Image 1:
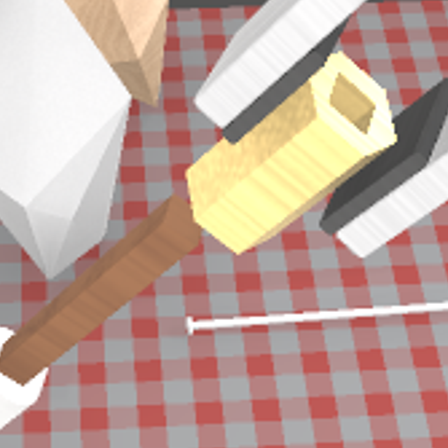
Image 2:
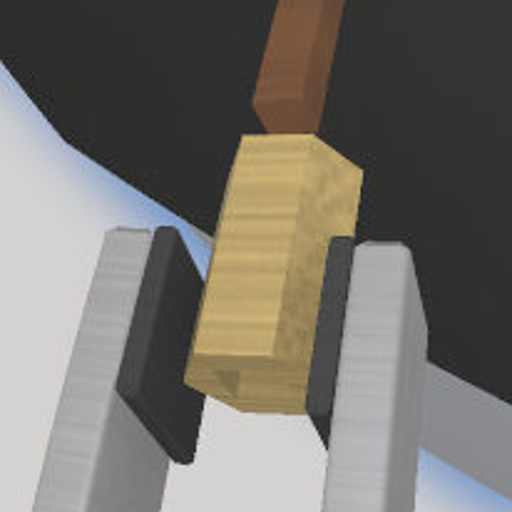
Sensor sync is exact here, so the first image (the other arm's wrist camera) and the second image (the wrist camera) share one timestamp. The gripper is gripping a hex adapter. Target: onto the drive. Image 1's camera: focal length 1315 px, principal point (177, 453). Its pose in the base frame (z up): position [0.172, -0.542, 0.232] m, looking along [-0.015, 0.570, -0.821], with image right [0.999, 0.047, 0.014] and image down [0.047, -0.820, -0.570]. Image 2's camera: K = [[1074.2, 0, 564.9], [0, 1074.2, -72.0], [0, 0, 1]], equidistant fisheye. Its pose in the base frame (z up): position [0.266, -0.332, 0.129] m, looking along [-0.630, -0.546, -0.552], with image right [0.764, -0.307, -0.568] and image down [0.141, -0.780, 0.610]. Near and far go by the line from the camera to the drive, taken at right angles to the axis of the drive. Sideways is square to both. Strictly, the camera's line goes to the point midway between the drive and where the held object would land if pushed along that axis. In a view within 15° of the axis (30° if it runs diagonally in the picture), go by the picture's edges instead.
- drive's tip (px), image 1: (185, 219)
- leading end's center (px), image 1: (227, 206)
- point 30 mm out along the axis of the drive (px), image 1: (320, 105)
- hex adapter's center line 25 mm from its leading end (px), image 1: (344, 109)
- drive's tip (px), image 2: (285, 117)
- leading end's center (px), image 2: (295, 170)
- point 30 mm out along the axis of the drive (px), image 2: (237, 349)
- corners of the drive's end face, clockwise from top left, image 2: (250, 102), (301, 97), (319, 132), (270, 136)
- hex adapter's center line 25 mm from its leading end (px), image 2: (258, 373)
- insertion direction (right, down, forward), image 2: [0.00, -0.66, 0.75]
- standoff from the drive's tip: 7.4 mm
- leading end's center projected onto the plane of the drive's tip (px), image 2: (305, 119)
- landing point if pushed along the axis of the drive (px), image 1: (197, 231)
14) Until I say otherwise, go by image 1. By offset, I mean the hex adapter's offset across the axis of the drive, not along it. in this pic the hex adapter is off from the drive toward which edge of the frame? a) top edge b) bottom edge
b
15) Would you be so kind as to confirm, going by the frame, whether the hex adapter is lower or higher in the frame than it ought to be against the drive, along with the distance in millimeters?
Lower, 2.4 mm
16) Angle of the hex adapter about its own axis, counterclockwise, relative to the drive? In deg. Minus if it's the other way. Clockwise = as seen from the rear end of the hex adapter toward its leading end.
-4.2
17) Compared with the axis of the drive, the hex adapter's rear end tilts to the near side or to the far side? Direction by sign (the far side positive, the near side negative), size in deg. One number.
0.0
